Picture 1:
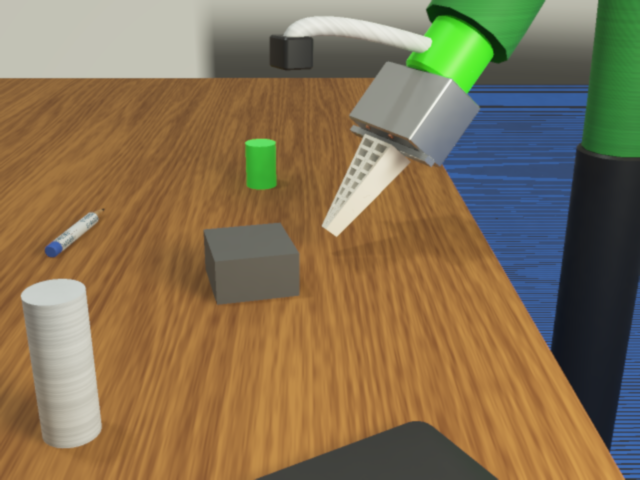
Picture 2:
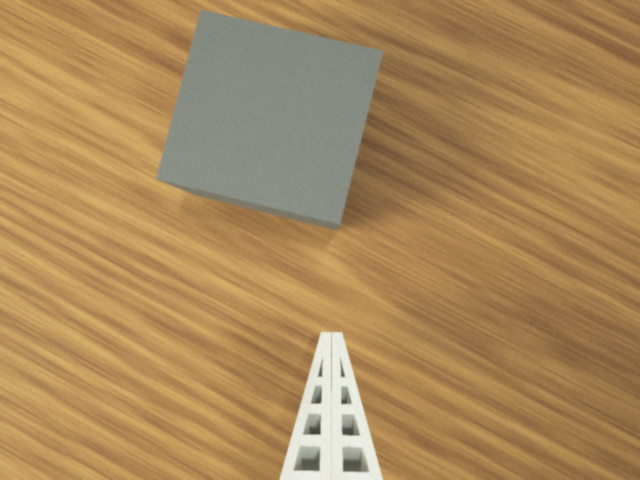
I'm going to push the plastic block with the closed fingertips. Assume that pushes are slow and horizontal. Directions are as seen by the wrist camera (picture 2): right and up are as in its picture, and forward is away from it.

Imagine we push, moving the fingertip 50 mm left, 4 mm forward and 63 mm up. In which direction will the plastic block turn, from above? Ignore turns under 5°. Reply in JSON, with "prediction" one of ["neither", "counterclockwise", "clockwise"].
{"prediction": "clockwise"}

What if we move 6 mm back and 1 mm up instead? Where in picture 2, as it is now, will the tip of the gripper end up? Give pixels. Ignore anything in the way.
(332, 344)

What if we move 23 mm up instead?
(330, 280)

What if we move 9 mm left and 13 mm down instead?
(307, 378)

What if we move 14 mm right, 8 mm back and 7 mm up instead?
(371, 331)

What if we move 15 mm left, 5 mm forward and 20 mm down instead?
(291, 391)
